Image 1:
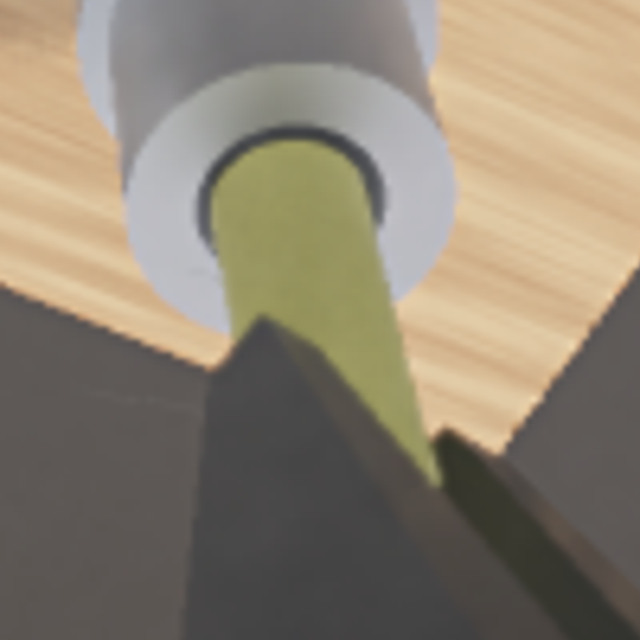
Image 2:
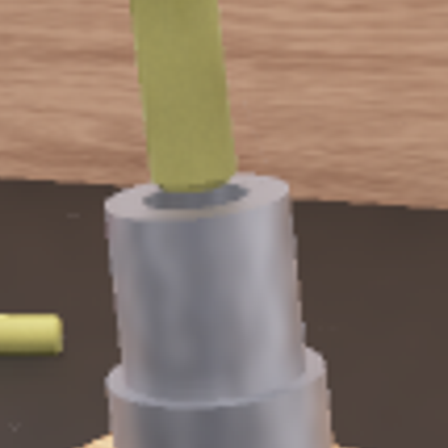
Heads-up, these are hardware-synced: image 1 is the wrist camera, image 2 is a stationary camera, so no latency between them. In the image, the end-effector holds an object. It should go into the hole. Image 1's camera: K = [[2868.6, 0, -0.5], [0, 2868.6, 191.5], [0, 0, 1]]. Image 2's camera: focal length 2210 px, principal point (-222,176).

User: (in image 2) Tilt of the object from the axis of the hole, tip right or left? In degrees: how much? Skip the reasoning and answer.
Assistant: Right, 1°
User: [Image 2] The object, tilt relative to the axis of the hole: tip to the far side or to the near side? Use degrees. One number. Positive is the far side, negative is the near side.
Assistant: -1
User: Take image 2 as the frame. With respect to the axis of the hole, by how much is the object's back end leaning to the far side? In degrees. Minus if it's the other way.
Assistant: 1
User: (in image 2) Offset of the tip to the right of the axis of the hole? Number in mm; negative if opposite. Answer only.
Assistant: 0.1
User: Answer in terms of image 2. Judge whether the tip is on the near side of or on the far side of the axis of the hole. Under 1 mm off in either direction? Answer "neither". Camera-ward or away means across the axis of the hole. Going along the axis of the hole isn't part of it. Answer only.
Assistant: Near side
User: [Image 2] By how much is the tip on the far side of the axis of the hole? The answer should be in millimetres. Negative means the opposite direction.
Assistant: -1.9
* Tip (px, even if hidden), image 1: (285,196)
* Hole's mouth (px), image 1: (290,206)
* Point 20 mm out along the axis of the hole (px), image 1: (329,404)
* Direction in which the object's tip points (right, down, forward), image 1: [-0.03, -0.55, 0.83]
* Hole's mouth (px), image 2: (195,196)
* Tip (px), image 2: (195,185)
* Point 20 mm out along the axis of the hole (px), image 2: (176,18)
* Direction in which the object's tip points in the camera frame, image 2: [0.15, 0.97, 0.19]
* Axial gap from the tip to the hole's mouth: 1.7 mm
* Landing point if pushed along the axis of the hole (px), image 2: (196,200)
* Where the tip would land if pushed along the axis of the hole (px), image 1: (282,181)
